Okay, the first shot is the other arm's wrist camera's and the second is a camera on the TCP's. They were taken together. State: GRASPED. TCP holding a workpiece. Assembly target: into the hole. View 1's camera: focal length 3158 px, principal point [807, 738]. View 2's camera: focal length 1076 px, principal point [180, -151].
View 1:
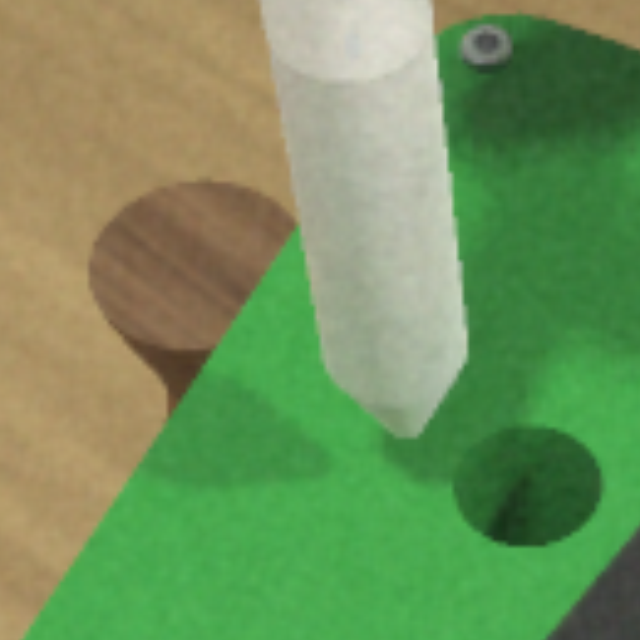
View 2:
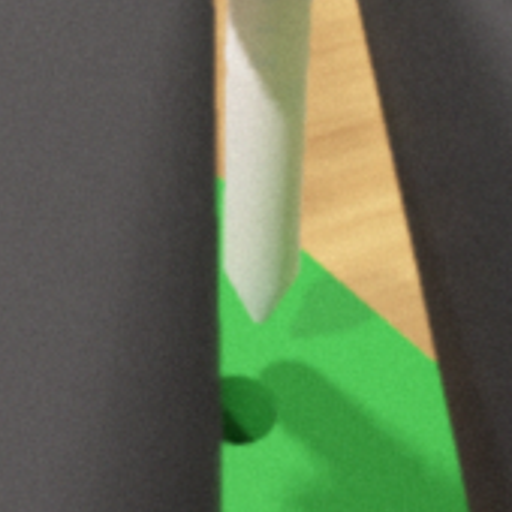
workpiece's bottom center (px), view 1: [406, 424]
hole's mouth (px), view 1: [528, 485]
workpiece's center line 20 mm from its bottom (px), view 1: [380, 241]
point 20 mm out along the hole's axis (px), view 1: [512, 314]
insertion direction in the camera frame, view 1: [-0.02, 0.51, 0.86]
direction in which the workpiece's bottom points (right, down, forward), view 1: [-0.02, 0.51, 0.86]
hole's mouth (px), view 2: [236, 408]
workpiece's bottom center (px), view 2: [260, 316]
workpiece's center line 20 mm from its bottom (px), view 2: [263, 196]
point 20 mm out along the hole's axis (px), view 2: [238, 291]
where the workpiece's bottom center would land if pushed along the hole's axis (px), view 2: [258, 362]
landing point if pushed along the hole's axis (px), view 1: [416, 493]
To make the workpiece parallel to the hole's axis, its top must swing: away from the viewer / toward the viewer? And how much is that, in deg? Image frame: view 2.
0°
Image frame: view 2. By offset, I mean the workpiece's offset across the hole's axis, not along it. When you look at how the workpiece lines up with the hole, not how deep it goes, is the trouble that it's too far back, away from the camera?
Yes
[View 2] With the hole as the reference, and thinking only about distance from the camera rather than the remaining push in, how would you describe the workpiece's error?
Further from the camera than the target
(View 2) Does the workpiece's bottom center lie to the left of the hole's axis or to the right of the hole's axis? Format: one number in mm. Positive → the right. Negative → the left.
3
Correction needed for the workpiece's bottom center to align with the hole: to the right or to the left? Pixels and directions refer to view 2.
left
